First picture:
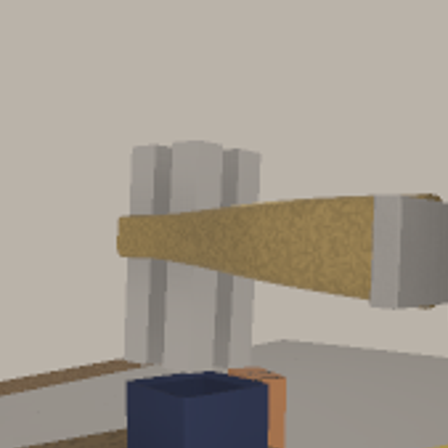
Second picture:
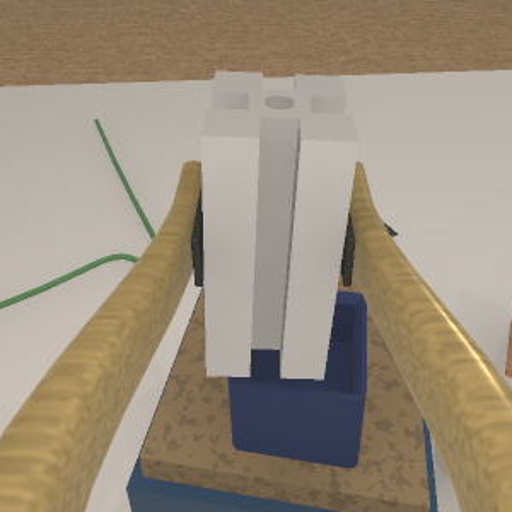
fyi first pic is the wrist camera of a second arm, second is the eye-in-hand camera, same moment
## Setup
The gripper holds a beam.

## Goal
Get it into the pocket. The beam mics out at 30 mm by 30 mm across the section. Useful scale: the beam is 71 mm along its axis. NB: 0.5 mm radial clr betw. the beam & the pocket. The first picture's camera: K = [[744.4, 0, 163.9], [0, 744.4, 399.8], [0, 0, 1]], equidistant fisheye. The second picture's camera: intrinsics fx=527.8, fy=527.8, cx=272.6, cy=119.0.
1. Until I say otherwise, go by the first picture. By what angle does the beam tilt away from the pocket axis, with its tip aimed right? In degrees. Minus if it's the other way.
-3
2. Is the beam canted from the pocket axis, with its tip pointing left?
yes
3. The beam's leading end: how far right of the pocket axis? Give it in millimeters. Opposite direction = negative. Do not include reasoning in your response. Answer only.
-3.3
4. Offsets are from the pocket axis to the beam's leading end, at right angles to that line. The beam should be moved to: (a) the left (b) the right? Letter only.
b
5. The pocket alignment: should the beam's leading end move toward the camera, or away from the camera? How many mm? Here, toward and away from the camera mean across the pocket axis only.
away, 11.7 mm
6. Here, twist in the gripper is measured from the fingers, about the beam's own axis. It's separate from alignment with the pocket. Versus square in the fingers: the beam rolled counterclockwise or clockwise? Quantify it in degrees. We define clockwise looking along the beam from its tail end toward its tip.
0 degrees
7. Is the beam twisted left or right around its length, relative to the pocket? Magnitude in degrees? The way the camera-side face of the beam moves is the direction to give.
right, 9 degrees
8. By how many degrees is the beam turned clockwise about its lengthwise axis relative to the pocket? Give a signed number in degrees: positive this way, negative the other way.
-9
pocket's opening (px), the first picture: (196, 382)
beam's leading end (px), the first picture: (186, 363)
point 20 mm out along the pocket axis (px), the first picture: (196, 326)
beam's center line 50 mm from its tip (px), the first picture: (193, 213)
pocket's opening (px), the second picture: (302, 333)
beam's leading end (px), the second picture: (265, 328)
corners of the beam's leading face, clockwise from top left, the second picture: (217, 285), (315, 289), (323, 379), (206, 375)
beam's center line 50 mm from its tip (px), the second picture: (274, 183)
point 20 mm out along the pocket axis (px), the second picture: (303, 284)
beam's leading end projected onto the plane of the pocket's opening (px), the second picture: (266, 350)
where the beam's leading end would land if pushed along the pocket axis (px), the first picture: (187, 389)
